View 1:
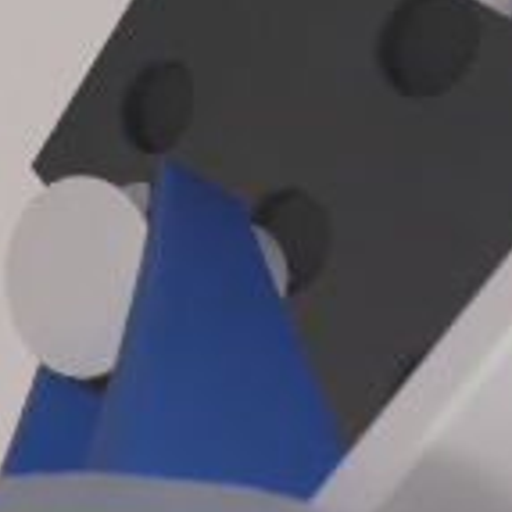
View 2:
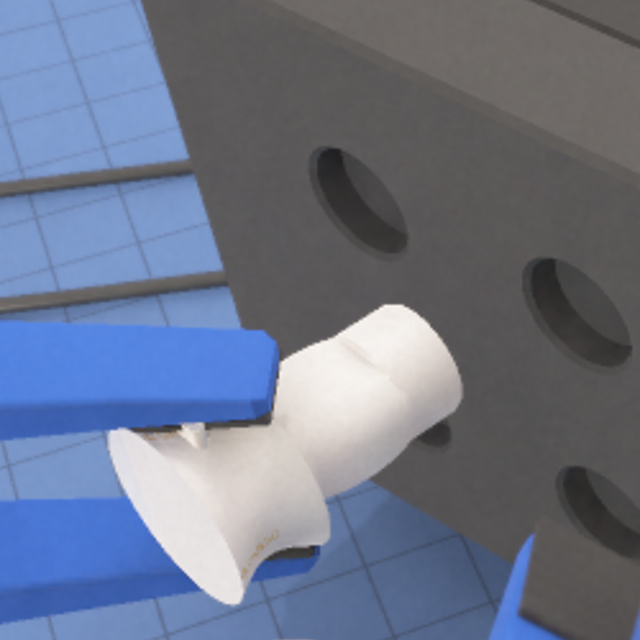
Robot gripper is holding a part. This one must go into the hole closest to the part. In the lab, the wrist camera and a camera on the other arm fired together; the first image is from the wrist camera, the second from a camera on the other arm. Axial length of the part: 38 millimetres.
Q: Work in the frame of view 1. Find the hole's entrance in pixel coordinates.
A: (283, 239)

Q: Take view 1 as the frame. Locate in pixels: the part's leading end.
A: (244, 276)

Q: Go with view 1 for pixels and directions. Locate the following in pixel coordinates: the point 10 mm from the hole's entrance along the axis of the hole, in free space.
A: (247, 232)

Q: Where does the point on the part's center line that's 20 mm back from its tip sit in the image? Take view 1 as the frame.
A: (165, 276)

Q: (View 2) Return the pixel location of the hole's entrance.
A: (576, 317)

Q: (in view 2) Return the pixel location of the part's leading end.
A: (423, 355)

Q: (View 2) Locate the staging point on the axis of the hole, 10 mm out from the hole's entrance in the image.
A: (526, 359)

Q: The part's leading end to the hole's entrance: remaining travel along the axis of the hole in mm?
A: 19 mm

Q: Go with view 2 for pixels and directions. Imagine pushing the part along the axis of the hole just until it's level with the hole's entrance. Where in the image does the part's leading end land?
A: (517, 278)

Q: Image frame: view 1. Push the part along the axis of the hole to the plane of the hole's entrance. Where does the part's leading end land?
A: (313, 285)

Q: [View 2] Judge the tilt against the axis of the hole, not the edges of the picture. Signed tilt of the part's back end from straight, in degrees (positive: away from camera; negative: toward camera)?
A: +3.6°

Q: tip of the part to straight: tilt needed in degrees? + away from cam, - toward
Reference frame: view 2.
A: +3.6°

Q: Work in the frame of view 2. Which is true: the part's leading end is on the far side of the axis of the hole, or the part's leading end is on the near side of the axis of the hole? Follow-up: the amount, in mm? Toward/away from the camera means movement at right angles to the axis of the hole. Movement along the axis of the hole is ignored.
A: 5 mm to the far side

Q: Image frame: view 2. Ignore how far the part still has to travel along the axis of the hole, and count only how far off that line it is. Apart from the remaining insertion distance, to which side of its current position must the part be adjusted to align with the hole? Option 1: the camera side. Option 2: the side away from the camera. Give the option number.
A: 1
